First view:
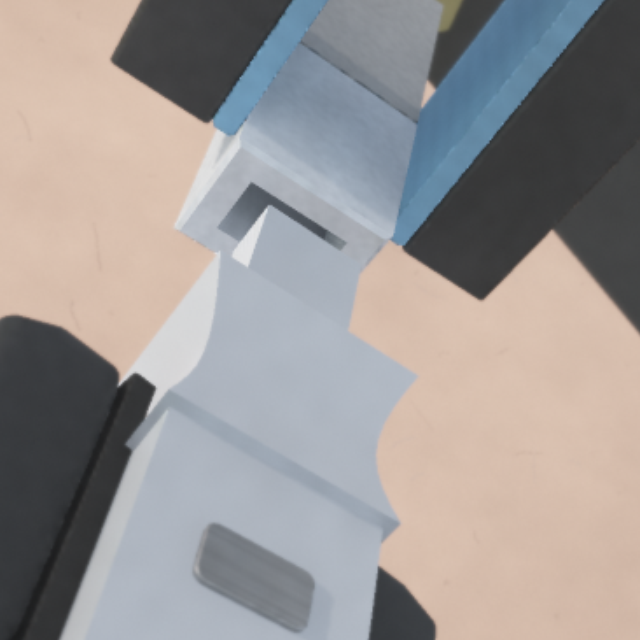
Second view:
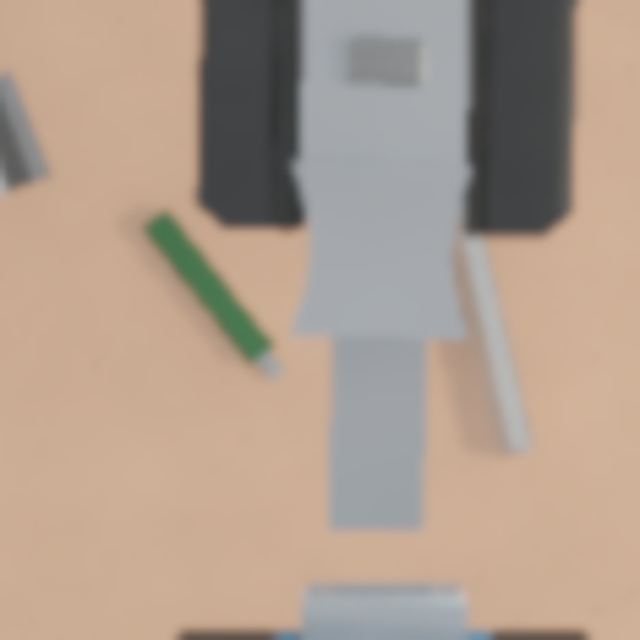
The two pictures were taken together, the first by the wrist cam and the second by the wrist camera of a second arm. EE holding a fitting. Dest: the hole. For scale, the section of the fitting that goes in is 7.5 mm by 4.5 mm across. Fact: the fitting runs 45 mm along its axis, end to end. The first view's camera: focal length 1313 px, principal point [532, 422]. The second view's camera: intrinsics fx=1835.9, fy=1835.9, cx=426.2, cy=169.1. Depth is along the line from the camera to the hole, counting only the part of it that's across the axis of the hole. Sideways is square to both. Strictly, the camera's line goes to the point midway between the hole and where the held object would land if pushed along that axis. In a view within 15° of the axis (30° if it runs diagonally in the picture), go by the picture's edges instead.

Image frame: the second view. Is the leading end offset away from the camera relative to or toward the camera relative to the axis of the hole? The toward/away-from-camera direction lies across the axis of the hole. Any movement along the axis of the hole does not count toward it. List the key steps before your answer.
The second view: leading end at [376, 524], hole at [383, 589]
The first view: leading end at [298, 255], hole at [282, 235]
Let g be the gap along the axis, d the offset away from the second view's camera, and s the offset to the right in the second view
s ≈ -0.6 mm
In the second view it looks 5.0 mm out along the axis: 0.99 g + 0.13 d = 5.0
In the first view it looks 1.0 mm out along the axis: 0.6 g + 0.77 d - 0.22 s = 1.0
Solving: g = 5.5 mm, d = -3.1 mm
Answer: Toward
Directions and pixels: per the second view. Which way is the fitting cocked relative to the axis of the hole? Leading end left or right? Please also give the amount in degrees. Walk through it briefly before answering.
Leading end at [376, 524]
30 mm back along its center line: [384, 144]
If it were straight, that would be at [378, 146]
The difference has a component of 6.4 px right
At about 12.57 px/mm, that's 6.4 / 12.57 = 0.5 mm
Its rear end leans asin(0.5 / 30) = 1° that way, so its leading end points left
Answer: Left, 1°
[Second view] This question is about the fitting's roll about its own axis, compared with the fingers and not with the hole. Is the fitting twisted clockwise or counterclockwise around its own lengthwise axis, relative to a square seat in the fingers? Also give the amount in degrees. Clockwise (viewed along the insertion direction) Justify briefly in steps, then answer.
Across its leading end, its midline runs from [328, 523] to [423, 525]
Square in the fingers, that would run from [329, 522] to [422, 527]
So it's rolled about 9° counterclockwise
Answer: Counterclockwise, 9°
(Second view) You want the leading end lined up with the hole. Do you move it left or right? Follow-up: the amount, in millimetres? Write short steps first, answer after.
Leading end at [376, 524], hole at [383, 589]
Gap along the axis ≈ 5.4 mm
Pushed straight in, it lands at [375, 594]
Its miss has a component of 8.0 px left
Scale that way ≈ 12.59 px/mm
Offset = 8.0 / 12.59 = 0.6 mm
Answer: Right, 0.6 mm
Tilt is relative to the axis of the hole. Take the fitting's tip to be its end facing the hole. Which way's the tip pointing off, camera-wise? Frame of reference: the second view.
Away from the camera.
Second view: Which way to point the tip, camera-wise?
Toward the camera.
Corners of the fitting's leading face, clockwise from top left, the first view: [269, 202], [361, 263], [326, 306], [234, 247]
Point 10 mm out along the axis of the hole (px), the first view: [254, 319]
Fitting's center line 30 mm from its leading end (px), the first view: [215, 556]
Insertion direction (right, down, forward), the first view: [0.05, -0.67, 0.74]
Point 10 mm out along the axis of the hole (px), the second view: [384, 463]
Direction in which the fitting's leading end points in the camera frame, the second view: [-0.02, 1.00, 0.01]
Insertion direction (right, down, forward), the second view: [0.00, 1.00, -0.09]
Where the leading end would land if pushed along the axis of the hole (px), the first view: [311, 211]
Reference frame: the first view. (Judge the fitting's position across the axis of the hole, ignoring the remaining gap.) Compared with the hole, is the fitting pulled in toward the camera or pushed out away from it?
Pulled in
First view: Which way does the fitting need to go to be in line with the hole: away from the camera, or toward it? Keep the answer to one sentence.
It needs to go away from the camera.
